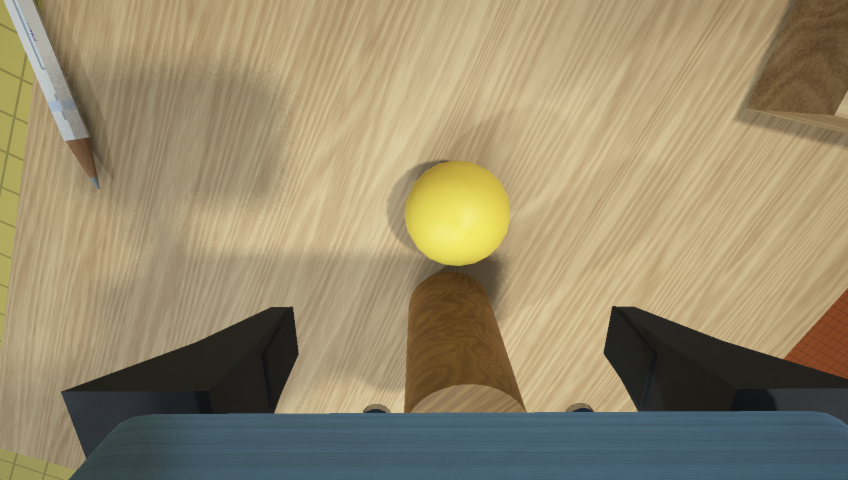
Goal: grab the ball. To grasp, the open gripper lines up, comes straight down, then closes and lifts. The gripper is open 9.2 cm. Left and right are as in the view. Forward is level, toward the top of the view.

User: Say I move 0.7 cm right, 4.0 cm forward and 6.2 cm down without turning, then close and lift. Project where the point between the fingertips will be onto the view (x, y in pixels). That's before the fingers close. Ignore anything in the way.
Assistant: [460, 158]

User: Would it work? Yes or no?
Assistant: No
